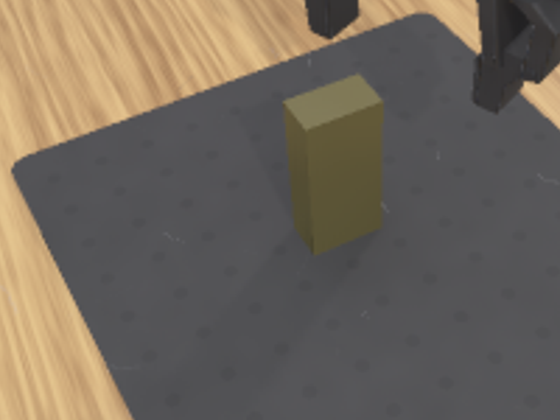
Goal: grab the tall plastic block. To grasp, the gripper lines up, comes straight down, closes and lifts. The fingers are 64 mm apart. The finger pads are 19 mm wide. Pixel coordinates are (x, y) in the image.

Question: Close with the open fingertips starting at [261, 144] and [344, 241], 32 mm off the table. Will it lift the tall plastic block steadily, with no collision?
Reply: Yes
